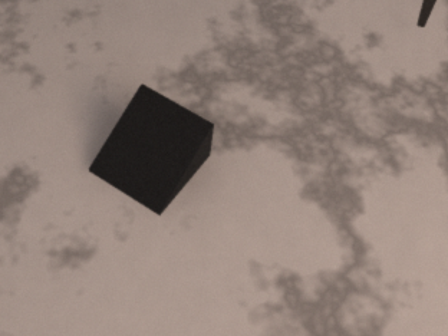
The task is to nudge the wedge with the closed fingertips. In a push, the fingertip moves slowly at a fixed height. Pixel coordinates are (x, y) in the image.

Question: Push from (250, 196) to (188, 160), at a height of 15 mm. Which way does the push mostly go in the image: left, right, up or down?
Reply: left

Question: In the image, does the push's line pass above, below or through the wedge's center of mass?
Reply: Through it

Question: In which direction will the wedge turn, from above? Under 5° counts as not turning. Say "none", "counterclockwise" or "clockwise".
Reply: none
